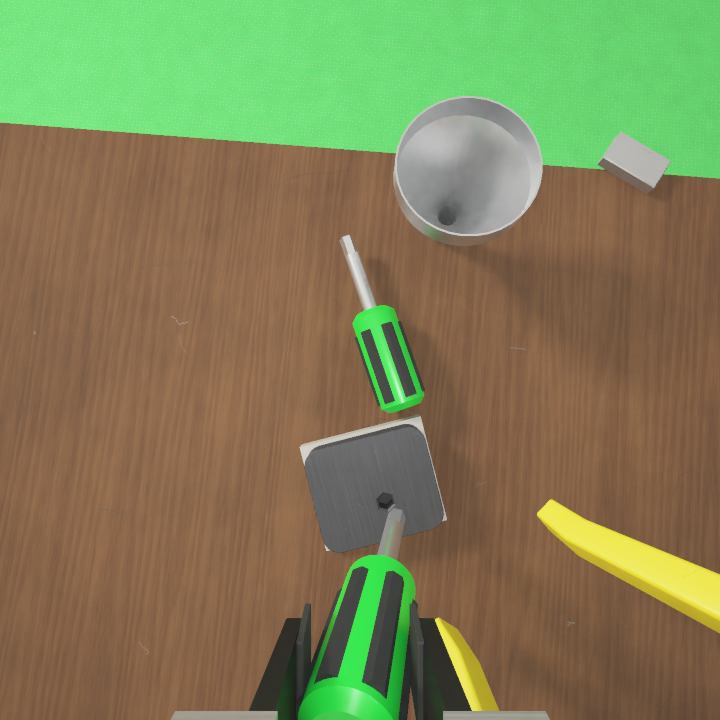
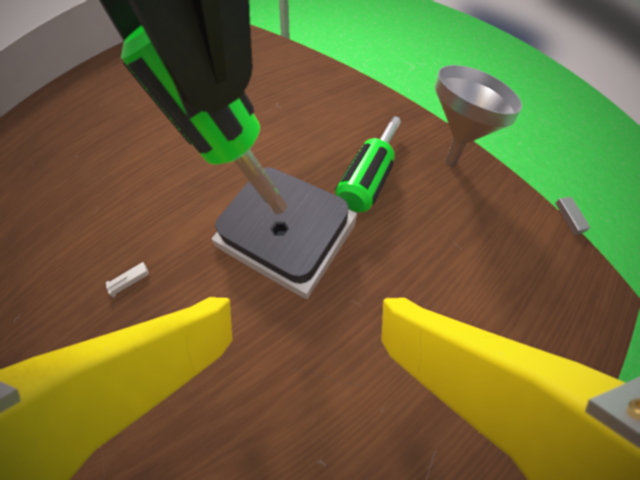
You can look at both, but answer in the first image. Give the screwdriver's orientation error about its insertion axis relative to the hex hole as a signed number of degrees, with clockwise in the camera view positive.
-6°
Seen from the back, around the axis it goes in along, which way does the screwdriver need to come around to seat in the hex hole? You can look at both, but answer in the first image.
Clockwise
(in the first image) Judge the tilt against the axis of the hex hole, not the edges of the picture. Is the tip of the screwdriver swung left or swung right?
It's swung right.
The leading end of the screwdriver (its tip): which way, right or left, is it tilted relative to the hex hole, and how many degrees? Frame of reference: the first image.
Right, 14°
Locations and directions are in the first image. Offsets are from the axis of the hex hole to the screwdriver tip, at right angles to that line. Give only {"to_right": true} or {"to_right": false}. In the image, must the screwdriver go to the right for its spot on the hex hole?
{"to_right": false}
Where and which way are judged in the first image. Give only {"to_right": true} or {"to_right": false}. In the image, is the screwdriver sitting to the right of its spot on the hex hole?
{"to_right": true}
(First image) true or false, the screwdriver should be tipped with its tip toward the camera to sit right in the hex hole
false
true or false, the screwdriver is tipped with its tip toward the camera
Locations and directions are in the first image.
true
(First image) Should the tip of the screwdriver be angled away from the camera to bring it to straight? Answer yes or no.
yes
